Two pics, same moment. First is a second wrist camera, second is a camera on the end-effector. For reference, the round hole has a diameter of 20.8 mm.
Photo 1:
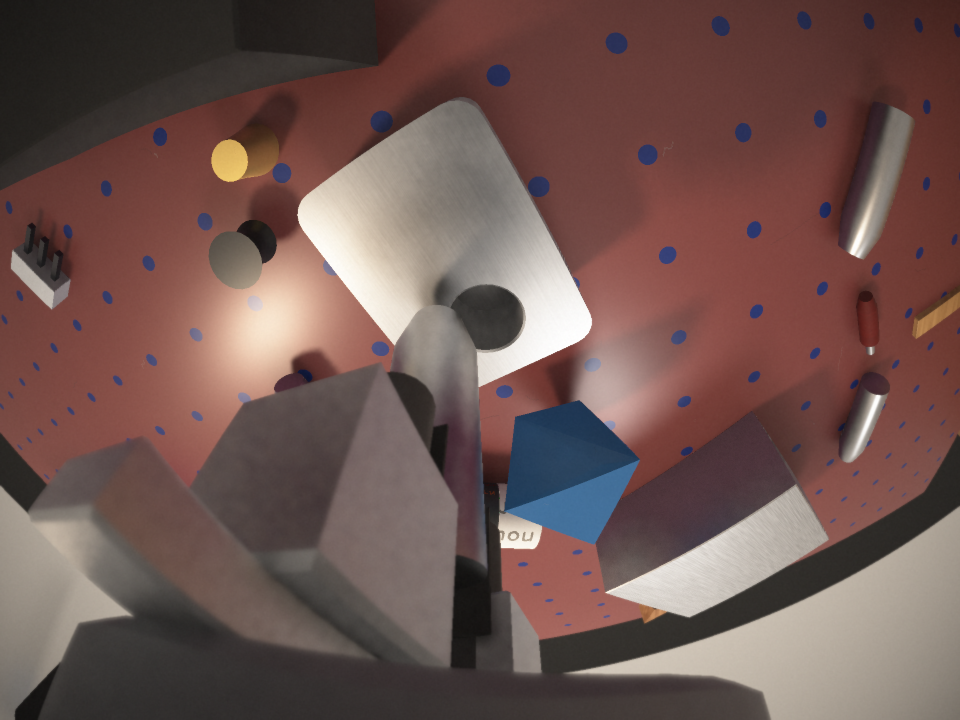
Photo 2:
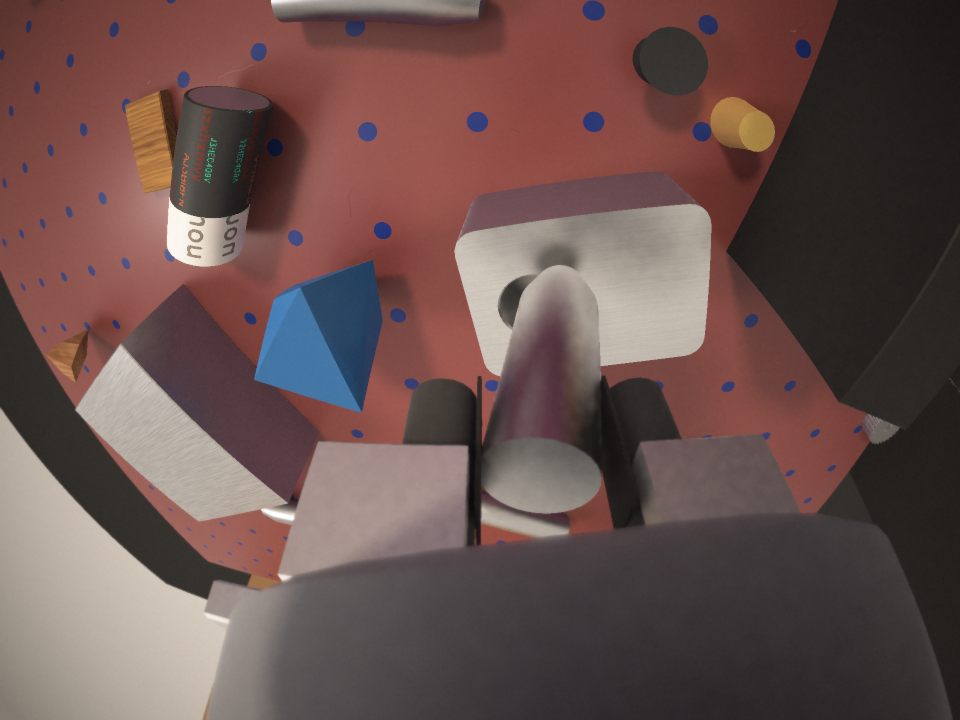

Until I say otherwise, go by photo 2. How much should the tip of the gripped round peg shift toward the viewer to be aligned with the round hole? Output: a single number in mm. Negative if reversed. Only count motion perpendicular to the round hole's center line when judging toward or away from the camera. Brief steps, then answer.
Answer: Photo 2: tip at [560, 287], round hole at [534, 306]
Photo 1: tip at [437, 326], round hole at [486, 320]
Let g be the gap along the axis, d the offset away from photo 2's camera, and s the offset to the right in photo 2
s ≈ 7.9 mm
In photo 2 it looks -5.2 mm out along the axis: 0.52 g + 0.85 d - 0.05 s = -5.2
In photo 1 it looks 1.0 mm out along the axis: 0.51 g - 0.33 d - 0.79 s = 1.0
Solving: g = 7.6 mm, d = -10.3 mm
=> -10.3

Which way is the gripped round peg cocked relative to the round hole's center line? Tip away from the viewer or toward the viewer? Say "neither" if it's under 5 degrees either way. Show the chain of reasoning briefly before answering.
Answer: If it were straight, the gripped round peg would be seen about 29° from end-on
It's seen about 28° from end-on
Its back end leans 29 - 28 = 1° toward the viewer, so its tip points away from the viewer
=> neither

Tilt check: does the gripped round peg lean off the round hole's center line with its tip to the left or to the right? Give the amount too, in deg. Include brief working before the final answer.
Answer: Tip at [560, 287]
50 mm back along its center line: [546, 418]
If it were straight, that would be at [574, 422]
The difference has a component of 28.2 px to the left
At about 5.52 px/mm, that's 28.2 / 5.52 = 5.1 mm
Its back end leans asin(5.1 / 50) = 6° that way, so its tip points to the right
=> Right, 6 degrees
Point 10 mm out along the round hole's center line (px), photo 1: [486, 340]
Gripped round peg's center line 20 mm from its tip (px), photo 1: [433, 381]
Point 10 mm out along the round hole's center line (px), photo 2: [534, 325]
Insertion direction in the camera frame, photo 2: [0.08, -0.61, 0.79]
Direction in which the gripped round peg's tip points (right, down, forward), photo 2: [0.19, -0.60, 0.78]
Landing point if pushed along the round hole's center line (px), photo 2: [558, 274]
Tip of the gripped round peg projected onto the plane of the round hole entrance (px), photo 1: [439, 311]

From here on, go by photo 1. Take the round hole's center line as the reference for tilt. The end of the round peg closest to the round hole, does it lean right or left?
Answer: It leans left.

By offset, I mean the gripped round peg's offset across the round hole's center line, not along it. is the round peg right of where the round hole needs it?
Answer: no
